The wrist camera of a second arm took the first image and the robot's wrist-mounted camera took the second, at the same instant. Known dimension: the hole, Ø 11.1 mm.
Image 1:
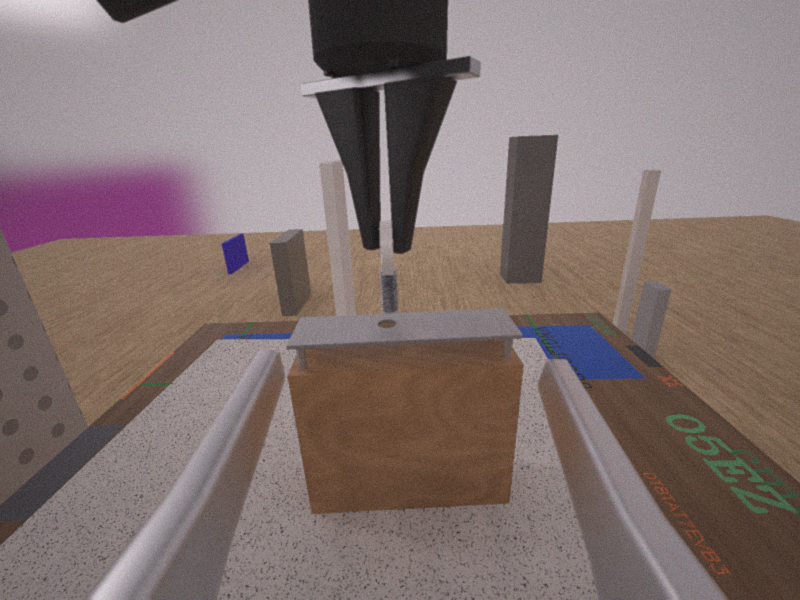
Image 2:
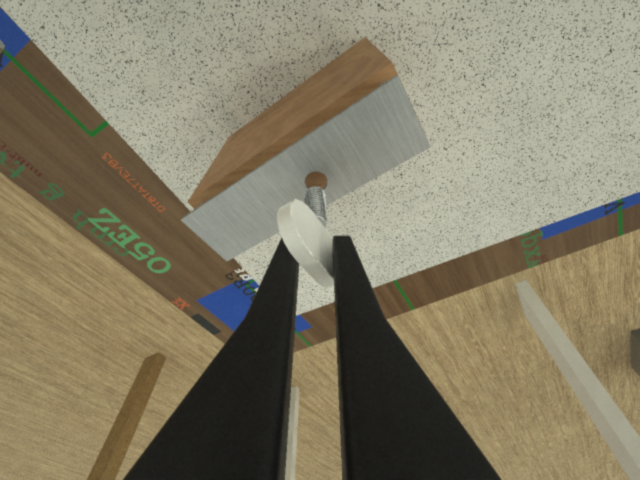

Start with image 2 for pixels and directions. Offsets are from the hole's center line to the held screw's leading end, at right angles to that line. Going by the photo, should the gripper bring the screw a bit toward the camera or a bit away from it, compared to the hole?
A bit toward the camera, 3 mm.
